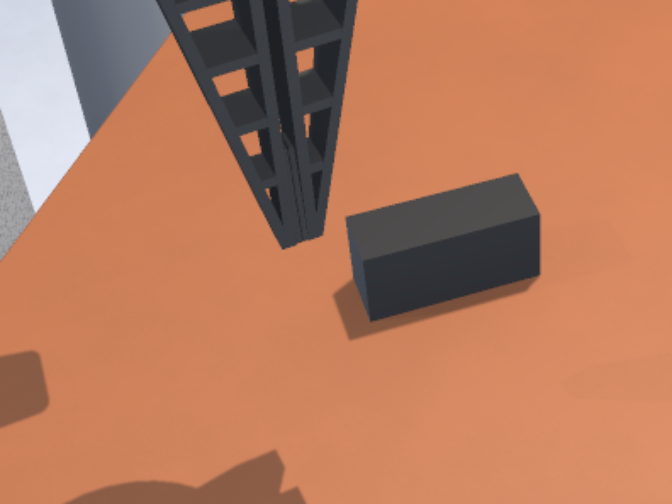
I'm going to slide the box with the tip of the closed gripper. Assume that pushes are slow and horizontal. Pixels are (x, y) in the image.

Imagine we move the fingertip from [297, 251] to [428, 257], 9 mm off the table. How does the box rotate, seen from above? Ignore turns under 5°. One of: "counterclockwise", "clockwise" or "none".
counterclockwise
